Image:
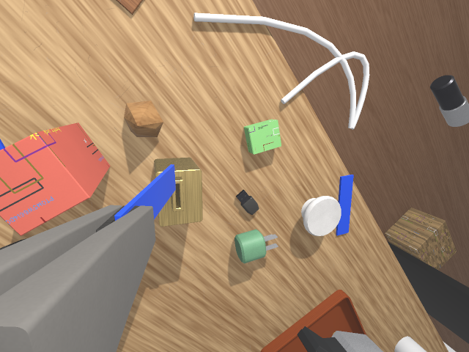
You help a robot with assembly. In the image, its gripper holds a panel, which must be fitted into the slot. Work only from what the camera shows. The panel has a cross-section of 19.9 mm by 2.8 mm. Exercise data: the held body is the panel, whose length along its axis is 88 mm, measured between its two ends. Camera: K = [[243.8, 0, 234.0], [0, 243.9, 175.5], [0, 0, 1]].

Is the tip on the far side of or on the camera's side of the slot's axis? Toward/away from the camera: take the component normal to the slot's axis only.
Camera's side

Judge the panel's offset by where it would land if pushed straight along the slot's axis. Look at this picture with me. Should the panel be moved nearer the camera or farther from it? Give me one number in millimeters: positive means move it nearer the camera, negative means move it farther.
-17 mm

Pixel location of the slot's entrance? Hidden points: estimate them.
[177, 196]

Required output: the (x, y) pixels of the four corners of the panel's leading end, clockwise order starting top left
[170, 164], [174, 164], [175, 189], [172, 189]

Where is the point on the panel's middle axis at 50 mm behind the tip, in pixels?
[150, 202]

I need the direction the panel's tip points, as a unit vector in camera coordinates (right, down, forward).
[0.01, -0.28, 0.96]

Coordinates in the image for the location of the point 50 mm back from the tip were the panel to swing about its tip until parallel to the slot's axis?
[181, 200]

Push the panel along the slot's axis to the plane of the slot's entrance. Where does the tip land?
[173, 176]

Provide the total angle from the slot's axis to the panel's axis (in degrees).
20°
